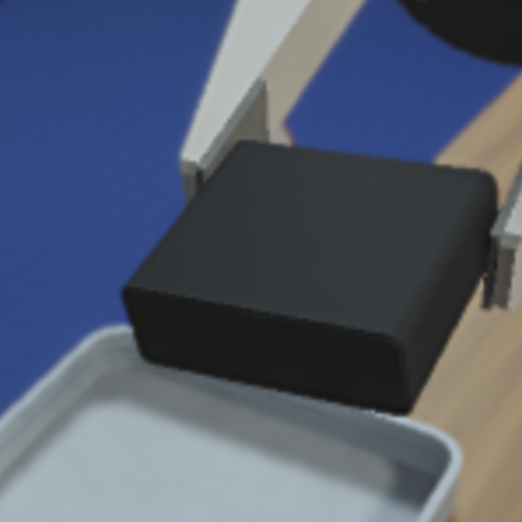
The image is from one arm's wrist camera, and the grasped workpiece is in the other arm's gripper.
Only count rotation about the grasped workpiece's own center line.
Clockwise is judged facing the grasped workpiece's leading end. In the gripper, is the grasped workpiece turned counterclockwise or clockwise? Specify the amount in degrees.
counterclockwise, 8°

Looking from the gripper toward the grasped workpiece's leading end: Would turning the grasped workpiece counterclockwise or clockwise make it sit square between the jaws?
counterclockwise
